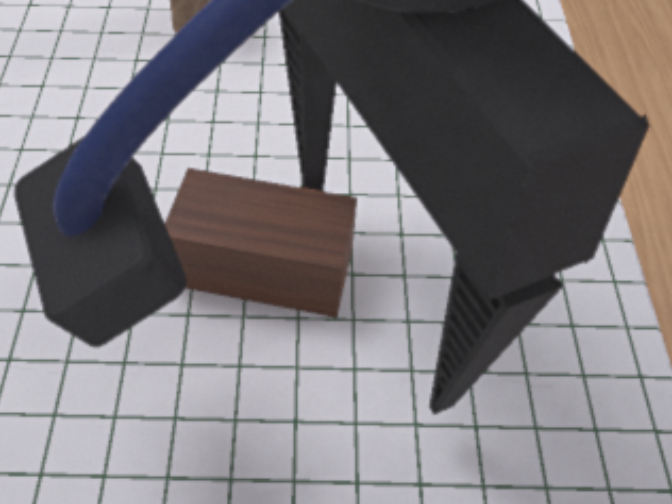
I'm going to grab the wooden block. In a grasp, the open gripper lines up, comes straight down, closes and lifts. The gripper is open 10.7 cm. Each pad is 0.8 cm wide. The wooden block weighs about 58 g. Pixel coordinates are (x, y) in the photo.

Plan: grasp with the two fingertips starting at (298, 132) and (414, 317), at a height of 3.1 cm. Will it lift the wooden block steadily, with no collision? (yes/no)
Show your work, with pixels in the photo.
Way in: clear.
The fingers overlap it by 0.4 cm from their tips.
They meet a corner or a slope.
That's too steep for friction to hold.
Answer: no
